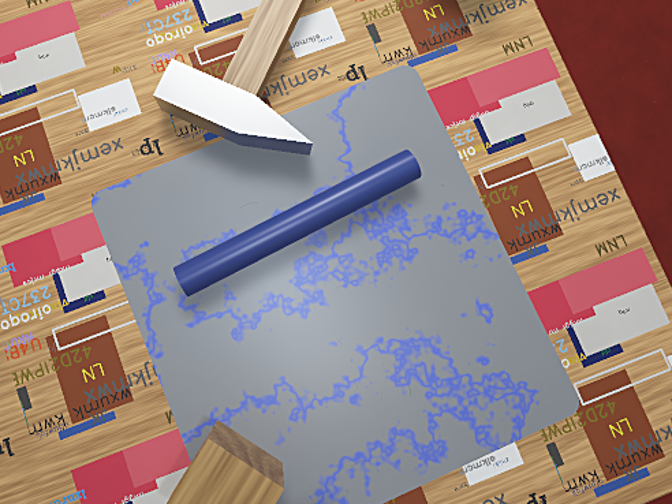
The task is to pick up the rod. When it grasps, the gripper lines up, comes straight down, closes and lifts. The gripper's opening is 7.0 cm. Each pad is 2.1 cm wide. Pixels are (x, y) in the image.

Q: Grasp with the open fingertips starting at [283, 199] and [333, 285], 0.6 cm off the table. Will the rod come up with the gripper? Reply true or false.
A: true
